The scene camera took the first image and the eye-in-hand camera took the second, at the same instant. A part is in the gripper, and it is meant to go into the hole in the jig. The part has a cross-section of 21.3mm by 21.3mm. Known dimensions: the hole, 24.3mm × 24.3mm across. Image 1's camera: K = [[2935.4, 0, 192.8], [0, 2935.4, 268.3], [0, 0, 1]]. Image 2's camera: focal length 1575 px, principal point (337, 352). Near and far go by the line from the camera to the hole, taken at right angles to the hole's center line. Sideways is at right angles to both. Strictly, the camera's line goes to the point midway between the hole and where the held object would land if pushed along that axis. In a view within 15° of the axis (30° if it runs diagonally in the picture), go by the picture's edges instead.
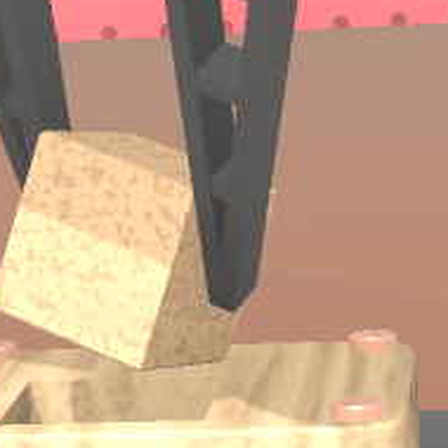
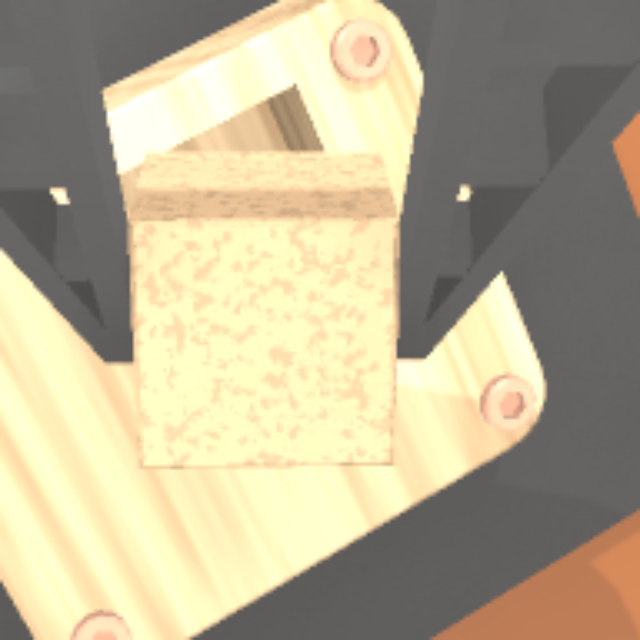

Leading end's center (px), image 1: (108, 336)
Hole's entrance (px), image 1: (113, 400)
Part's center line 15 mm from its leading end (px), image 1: (144, 216)
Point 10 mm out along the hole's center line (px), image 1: (109, 318)
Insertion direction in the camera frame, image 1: [0.05, 0.99, 0.16]
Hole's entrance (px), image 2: (239, 252)
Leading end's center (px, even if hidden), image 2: (264, 262)
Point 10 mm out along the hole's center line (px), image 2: (270, 268)
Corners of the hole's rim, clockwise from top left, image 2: (73, 198), (296, 83), (390, 301), (183, 416)
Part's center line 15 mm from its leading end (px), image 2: (265, 318)
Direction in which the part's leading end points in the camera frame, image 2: [-0.05, -0.36, 0.93]
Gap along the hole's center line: 7.8 mm
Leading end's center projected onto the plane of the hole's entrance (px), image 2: (240, 250)
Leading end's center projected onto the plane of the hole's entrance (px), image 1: (111, 400)

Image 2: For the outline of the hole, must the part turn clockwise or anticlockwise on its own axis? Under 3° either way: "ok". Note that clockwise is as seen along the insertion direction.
Anticlockwise

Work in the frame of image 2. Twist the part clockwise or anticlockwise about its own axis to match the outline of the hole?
Anticlockwise

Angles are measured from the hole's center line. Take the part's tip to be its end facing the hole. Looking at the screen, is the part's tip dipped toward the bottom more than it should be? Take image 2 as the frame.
No

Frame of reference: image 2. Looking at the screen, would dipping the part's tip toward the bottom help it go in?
Yes

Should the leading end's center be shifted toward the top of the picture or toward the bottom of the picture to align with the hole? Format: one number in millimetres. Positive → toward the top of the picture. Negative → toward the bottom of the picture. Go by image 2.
-0.2

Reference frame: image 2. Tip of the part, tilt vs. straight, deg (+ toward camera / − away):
-11°
